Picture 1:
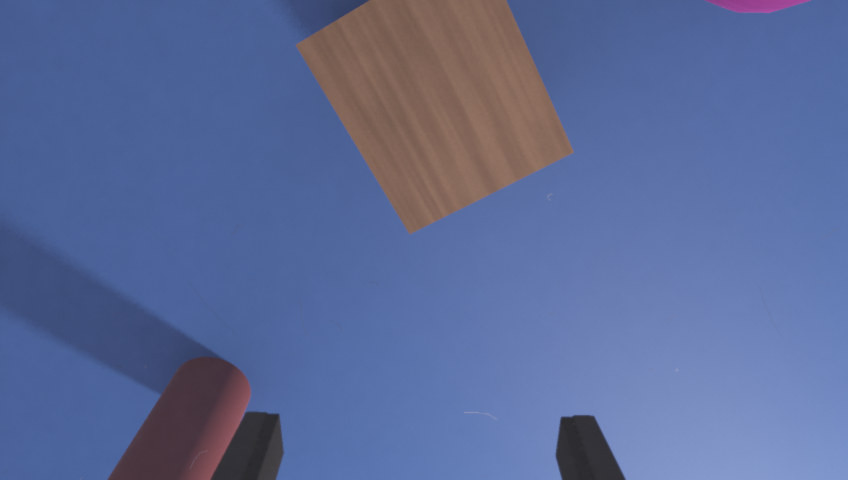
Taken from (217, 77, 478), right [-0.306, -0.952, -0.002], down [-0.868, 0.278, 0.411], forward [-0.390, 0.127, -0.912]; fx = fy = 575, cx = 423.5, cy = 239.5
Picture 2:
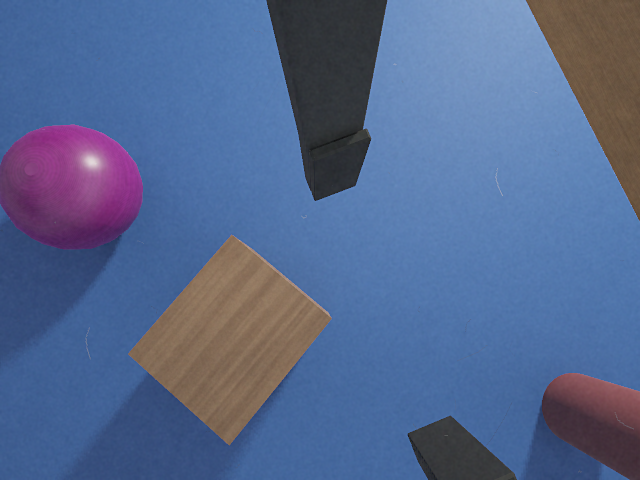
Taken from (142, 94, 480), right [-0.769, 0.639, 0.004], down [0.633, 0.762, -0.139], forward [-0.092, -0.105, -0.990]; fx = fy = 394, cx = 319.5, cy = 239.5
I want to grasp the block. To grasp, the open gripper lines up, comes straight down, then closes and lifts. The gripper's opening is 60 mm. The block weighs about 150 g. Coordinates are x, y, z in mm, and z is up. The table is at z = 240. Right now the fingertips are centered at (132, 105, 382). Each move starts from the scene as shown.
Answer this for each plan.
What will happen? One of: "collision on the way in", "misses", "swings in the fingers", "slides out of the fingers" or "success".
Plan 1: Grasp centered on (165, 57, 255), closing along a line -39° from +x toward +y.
slides out of the fingers
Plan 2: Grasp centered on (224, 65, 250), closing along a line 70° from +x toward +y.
slides out of the fingers
